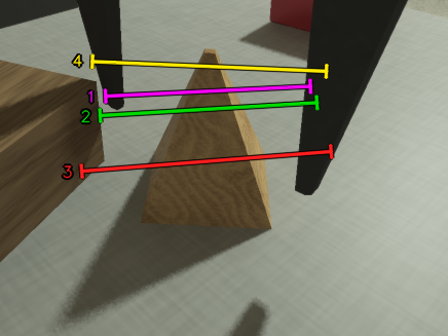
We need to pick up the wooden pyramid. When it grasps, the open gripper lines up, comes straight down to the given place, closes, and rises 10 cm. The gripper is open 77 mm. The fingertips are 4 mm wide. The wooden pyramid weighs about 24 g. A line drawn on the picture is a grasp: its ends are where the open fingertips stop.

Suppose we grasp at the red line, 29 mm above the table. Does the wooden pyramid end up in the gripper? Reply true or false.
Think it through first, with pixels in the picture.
Open fingertips: (81, 171) and (331, 151)
Way in: clear.
Between the pads: nothing. They close 10 mm to the side of it.
Answer: false
